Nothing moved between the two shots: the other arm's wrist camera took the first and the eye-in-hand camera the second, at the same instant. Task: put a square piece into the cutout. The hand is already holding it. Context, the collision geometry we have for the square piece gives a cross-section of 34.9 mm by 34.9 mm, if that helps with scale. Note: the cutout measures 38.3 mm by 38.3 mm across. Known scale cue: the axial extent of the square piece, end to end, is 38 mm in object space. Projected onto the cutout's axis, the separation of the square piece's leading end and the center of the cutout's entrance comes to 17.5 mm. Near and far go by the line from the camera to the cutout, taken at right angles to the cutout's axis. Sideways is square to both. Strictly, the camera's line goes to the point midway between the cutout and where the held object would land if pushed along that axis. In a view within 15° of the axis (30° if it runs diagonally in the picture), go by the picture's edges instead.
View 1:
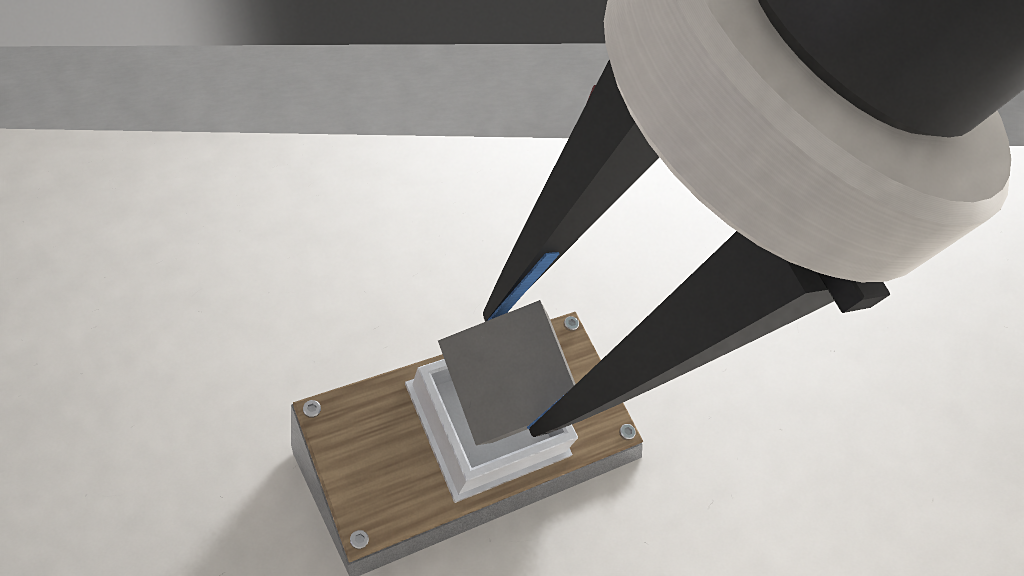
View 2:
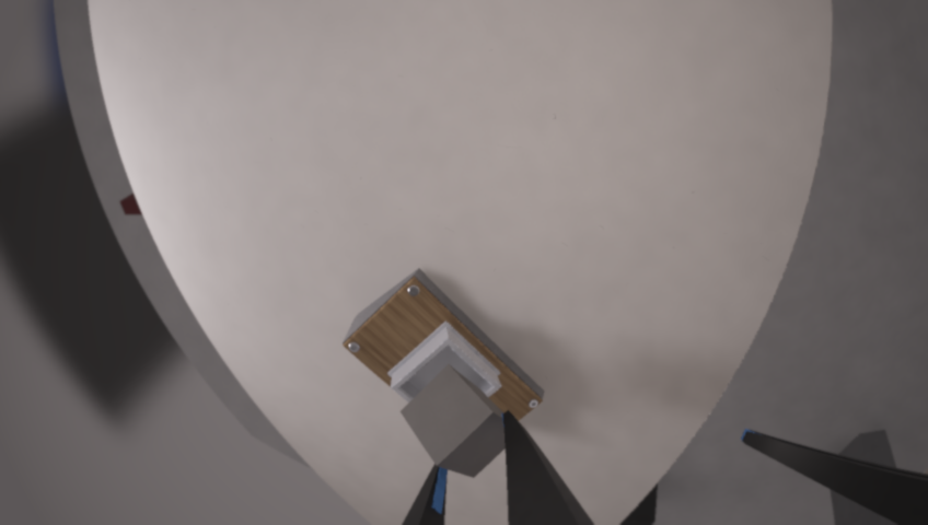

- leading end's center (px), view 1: x=520, y=378
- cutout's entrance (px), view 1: x=498, y=402
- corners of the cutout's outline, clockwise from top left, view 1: x=431, y=373, x=522, y=343, x=565, y=431, x=472, y=467
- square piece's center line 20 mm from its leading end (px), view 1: x=514, y=375
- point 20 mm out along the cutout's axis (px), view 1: x=510, y=381
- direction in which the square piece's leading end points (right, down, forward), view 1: [0.11, 0.16, 0.98]
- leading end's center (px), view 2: x=442, y=400
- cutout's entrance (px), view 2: x=446, y=388
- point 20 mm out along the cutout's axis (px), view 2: x=449, y=407
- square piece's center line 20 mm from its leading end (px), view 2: x=462, y=424
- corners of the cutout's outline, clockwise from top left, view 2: x=399, y=388, x=448, y=346, x=492, y=387, x=445, y=424
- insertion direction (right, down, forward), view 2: [-0.10, -0.19, 0.98]
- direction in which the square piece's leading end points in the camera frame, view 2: [-0.52, -0.35, 0.78]
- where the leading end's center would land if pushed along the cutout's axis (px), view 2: x=440, y=383
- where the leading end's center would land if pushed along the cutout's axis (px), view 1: x=509, y=397
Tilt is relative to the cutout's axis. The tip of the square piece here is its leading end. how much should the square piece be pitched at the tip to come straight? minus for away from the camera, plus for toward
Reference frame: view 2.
-15°
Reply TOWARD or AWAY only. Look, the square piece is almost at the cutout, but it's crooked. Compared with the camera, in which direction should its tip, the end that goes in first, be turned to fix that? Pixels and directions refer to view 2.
AWAY
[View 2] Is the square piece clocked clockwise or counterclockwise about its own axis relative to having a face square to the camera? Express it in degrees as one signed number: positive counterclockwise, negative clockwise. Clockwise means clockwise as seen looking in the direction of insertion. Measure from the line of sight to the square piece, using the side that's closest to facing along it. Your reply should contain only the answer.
12
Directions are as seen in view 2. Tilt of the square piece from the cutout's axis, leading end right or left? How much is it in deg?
24° left
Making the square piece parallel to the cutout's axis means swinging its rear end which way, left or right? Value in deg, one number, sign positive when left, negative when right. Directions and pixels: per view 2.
24
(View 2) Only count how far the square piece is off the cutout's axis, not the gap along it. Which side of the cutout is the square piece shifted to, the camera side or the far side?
The camera side, 3.8 mm.
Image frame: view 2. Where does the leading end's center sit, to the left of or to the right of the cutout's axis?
left
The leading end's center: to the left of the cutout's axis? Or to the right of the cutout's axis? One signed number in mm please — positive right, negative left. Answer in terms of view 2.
-3.3
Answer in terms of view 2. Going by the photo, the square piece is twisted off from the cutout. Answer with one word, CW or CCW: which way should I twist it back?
CCW
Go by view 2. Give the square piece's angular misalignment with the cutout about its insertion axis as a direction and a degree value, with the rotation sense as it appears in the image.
clockwise 3 deg
